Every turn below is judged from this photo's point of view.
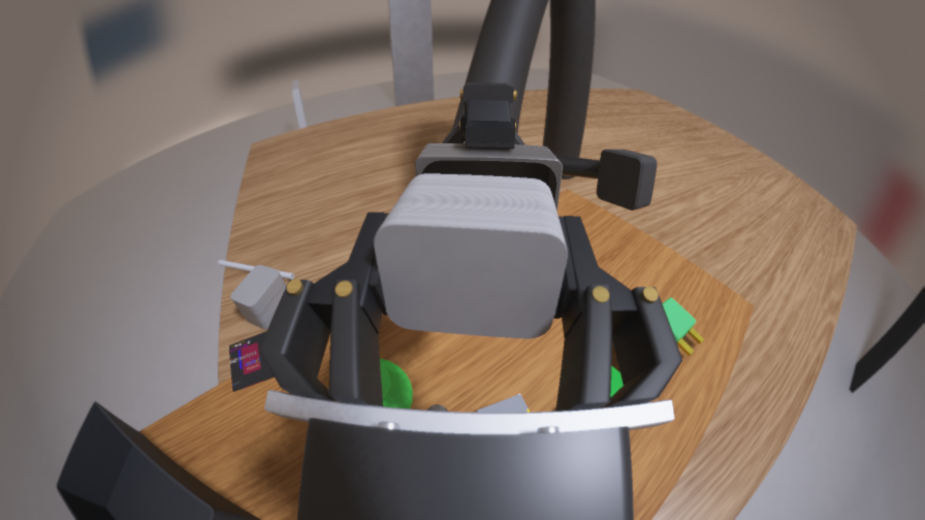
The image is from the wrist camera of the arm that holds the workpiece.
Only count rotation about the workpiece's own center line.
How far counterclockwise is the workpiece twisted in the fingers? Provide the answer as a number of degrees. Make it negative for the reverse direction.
0.1
